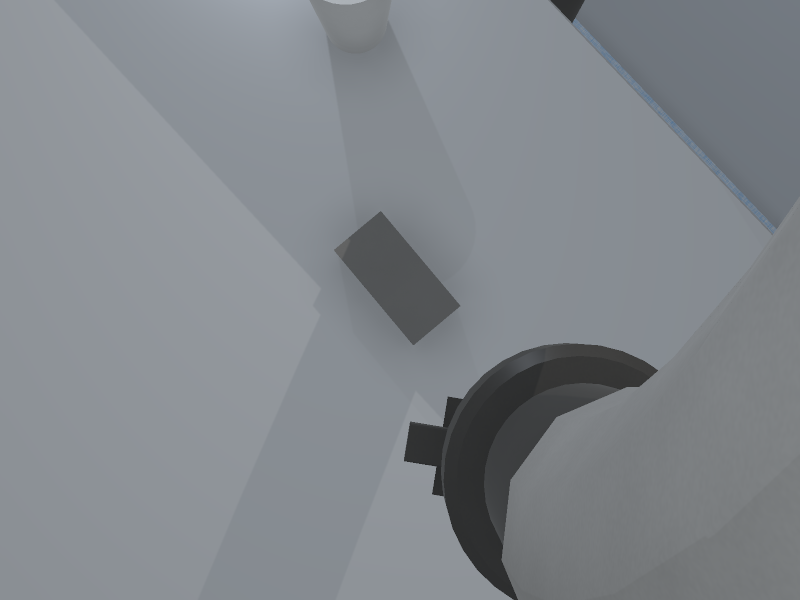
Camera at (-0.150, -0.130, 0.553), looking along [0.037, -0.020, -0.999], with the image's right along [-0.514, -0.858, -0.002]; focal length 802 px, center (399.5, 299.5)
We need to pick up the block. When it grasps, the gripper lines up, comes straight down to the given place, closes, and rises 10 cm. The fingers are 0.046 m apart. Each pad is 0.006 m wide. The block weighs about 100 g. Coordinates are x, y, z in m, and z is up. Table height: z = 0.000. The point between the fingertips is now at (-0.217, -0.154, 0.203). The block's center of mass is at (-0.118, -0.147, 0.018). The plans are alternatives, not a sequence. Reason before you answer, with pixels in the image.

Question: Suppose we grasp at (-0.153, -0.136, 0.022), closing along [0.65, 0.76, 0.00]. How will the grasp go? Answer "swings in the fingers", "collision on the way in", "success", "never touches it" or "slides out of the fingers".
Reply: Open fingertips: (376, 327) and (444, 338)
Their height above the table: 0.022 m
Way in: clear.
The fingers overlap it by 0.013 m from their tips.
They meet a corner or a slope.
That's too steep for friction to hold.
Answer: slides out of the fingers

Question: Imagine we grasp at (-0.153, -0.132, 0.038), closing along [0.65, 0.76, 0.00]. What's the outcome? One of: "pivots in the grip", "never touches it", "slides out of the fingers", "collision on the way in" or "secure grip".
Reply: Open fingertips: (370, 330) and (440, 341)
Their height above the table: 0.038 m
Way in: clear.
Between the pads: nothing. They close 0.002 m short of it.
Answer: never touches it
